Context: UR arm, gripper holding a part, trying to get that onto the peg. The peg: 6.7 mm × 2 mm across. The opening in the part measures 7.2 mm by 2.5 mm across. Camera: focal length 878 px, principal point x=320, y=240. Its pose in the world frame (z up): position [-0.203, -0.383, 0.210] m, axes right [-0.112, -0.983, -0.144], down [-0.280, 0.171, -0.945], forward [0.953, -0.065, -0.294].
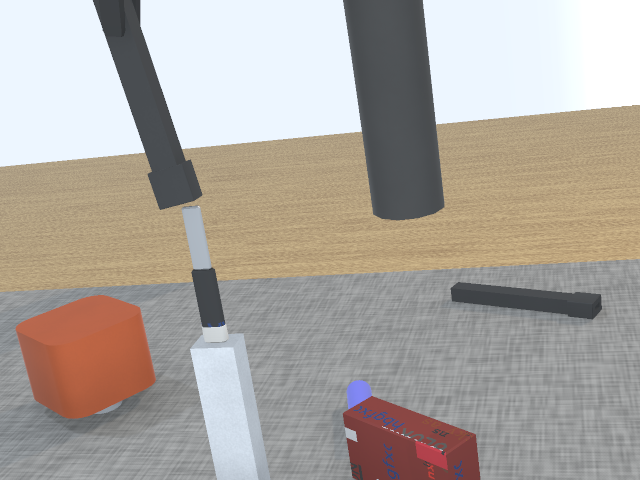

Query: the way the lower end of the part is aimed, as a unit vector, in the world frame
[-0.10, -0.14, -0.99]
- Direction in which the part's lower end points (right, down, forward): [0.29, 0.94, 0.20]
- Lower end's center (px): x=181, y=202

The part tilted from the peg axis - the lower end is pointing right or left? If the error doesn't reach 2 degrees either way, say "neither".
Right

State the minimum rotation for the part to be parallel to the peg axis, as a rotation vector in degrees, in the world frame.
[8, -6, 0]
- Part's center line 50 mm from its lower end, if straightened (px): x=152, y=56

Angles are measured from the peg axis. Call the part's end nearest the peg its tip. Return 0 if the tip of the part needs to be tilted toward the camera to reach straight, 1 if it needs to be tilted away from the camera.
1

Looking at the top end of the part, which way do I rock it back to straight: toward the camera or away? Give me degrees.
Toward the camera, 7°

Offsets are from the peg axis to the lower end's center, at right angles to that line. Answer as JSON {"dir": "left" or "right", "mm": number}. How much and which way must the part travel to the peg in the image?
{"dir": "right", "mm": 3}

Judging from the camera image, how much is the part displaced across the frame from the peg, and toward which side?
3 mm toward the left

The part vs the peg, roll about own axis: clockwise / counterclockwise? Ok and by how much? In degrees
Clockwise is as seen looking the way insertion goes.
0 degrees

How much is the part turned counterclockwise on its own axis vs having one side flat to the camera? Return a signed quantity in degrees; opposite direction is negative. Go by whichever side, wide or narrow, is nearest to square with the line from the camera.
-26
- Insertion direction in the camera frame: [0.14, 0.94, 0.29]
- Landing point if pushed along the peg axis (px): x=182, y=206

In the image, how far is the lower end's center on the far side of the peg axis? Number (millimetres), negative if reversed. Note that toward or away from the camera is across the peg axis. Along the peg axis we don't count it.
2
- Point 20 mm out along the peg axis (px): x=179, y=149
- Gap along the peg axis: 1 mm
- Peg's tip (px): x=190, y=206
